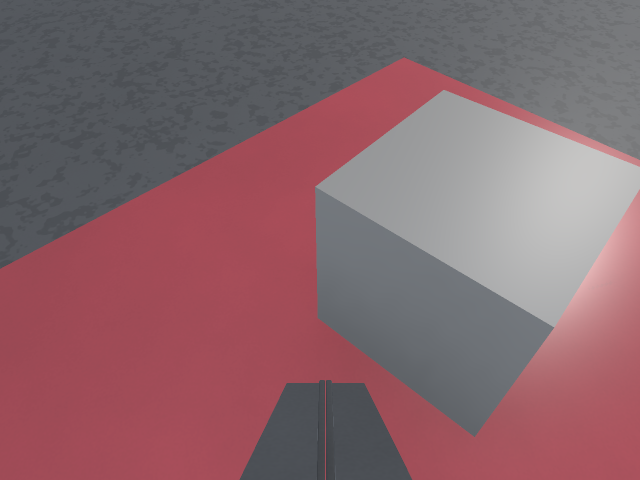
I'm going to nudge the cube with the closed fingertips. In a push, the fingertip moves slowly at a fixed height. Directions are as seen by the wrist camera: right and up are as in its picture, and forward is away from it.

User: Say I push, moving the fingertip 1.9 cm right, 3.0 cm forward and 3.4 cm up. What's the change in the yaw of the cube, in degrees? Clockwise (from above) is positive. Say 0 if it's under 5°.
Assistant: 26

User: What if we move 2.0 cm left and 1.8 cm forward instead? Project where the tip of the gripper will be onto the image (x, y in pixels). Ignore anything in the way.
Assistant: (245, 390)

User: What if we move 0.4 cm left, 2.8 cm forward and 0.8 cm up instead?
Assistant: (310, 351)

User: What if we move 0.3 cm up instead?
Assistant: (325, 405)

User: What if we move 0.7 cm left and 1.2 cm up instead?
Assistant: (291, 361)
